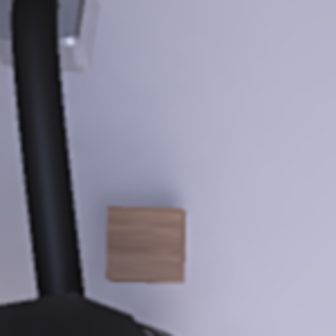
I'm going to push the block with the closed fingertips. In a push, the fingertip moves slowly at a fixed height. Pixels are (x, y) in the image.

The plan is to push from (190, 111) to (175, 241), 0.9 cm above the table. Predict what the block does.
It slides, and turns clockwise by about 35° (seen from above).
